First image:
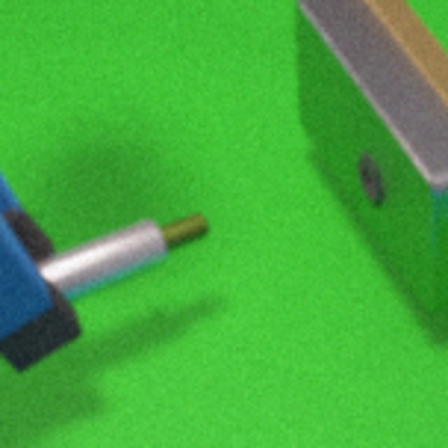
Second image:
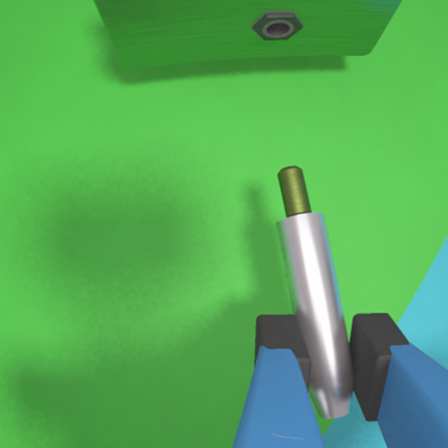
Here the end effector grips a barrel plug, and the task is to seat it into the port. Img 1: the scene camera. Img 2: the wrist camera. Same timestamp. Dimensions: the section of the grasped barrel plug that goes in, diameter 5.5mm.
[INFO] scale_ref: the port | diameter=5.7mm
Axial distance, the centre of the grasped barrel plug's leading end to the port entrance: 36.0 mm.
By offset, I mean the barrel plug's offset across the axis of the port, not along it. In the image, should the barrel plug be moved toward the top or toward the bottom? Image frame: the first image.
Bottom
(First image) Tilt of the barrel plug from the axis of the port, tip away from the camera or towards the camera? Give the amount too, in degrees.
away, 4.4 degrees
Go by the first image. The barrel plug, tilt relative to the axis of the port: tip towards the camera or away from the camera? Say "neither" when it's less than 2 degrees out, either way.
away
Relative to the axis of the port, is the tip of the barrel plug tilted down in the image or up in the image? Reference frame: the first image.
up
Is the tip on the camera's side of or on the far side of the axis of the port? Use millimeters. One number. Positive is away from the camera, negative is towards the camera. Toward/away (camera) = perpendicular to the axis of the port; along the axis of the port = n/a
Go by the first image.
1.1
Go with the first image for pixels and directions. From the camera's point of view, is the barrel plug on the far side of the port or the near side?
The far side
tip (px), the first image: (204, 223)
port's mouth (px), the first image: (368, 180)
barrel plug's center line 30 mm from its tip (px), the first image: (70, 277)
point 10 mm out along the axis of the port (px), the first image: (324, 195)
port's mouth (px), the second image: (278, 29)
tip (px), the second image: (288, 168)
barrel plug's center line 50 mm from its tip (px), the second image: (333, 402)
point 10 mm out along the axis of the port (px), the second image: (283, 63)
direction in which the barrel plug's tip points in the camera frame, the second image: [-0.18, -0.98, 0.08]
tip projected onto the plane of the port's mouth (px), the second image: (268, 27)
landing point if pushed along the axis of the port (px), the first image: (363, 171)
